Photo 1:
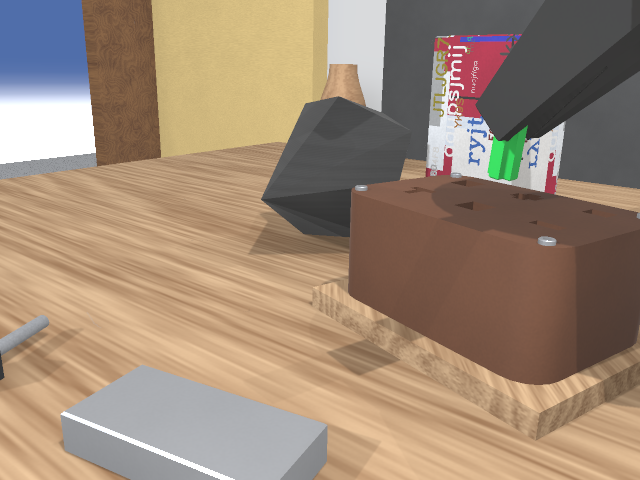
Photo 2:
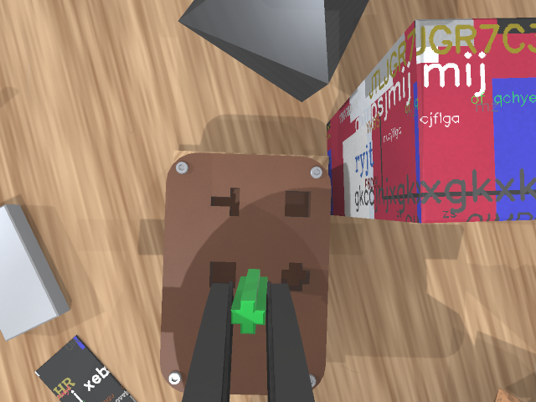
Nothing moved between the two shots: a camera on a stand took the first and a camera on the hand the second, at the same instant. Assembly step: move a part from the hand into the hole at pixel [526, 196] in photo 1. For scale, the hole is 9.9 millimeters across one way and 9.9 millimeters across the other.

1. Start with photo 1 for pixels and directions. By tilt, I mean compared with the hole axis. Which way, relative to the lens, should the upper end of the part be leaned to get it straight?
Away from the lens

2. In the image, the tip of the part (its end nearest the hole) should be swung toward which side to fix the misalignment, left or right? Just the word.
right

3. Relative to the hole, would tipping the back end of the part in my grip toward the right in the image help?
No

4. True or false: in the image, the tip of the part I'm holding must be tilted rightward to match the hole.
True

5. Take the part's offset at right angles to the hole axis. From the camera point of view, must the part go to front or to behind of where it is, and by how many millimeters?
To behind, 12 mm

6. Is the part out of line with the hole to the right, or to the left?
left
